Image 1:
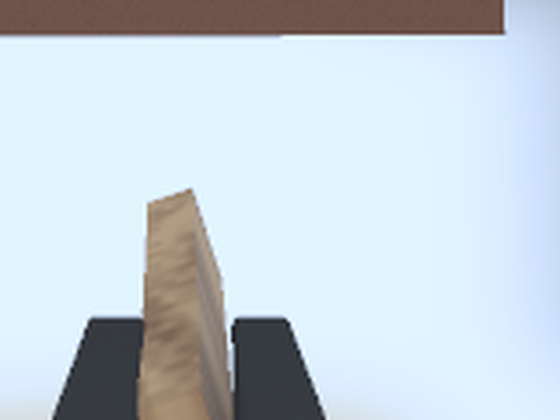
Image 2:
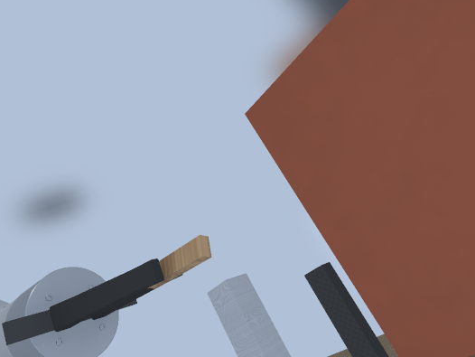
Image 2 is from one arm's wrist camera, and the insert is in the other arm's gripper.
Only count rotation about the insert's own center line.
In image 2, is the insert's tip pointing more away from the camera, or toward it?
Toward
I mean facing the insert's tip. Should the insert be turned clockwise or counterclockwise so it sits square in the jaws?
Counterclockwise
